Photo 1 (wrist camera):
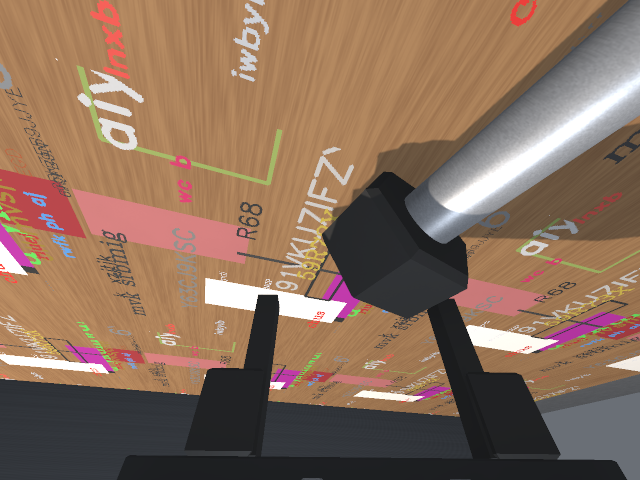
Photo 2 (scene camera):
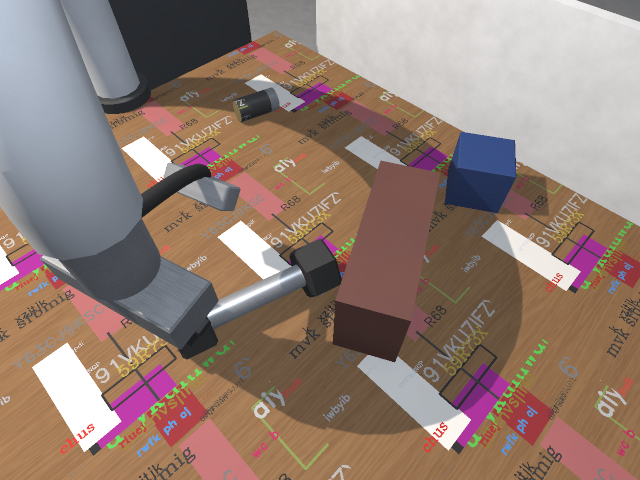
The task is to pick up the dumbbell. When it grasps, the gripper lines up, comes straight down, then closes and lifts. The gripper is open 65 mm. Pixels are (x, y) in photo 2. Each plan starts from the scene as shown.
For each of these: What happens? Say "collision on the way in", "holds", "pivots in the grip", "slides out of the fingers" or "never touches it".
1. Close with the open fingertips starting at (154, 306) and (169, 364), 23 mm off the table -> never touches it
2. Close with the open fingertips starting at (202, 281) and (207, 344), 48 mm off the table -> slides out of the fingers
